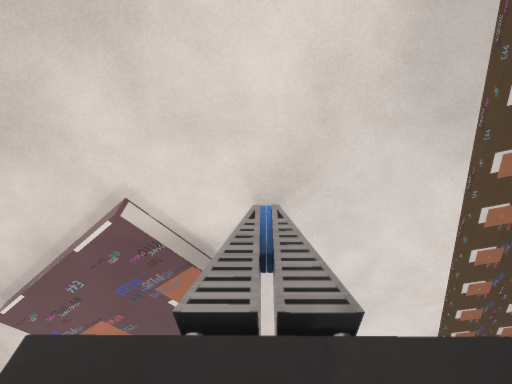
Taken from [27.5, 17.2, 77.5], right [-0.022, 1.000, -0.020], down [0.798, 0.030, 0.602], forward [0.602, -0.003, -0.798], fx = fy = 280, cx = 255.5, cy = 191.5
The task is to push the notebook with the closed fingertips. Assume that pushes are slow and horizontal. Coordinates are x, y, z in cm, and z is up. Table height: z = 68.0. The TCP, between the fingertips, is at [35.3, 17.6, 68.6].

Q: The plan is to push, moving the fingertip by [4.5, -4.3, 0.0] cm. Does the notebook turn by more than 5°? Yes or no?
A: No
